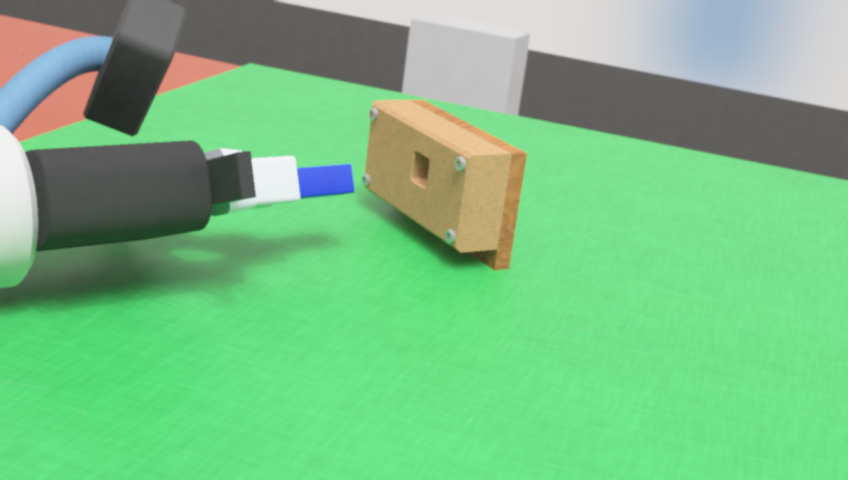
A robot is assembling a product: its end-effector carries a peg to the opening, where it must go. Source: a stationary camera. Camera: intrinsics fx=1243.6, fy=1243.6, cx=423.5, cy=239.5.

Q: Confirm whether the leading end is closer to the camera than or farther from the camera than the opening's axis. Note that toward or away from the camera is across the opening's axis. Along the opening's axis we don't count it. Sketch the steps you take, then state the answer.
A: Leading end at (345, 179), opening at (419, 169)
Gap along the axis ≈ 39.7 mm
Pushed straight in, it lands at (424, 176)
Its miss has a component of 4.6 px closer to the camera
Scale that way ≈ 1.14 px/mm
Offset = 4.6 / 1.14 = 4.0 mm
Answer: Closer
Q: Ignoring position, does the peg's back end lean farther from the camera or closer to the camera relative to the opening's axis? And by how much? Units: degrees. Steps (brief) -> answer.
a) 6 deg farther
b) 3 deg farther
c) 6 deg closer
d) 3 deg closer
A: If it were straight, the peg would be seen about 63° from end-on
It's seen about 57° from end-on
Its back end leans 63 - 57 = 6° closer to the camera, so its leading end points farther from the camera
Answer: c
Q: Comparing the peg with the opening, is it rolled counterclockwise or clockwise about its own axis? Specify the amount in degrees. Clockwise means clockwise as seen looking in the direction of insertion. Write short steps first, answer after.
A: Across its leading end, its midline runs from (343, 165) to (346, 194)
Matched to the opening, that would run from (346, 165) to (343, 193)
So it's rolled about 24° counterclockwise
Answer: Counterclockwise, 24 deg
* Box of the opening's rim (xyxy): [410, 151, 429, 188]
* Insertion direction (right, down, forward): [0.86, -0.06, 0.51]
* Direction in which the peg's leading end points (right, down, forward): [0.80, -0.10, 0.60]
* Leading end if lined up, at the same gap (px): (340, 173)
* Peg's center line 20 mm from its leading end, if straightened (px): (302, 181)
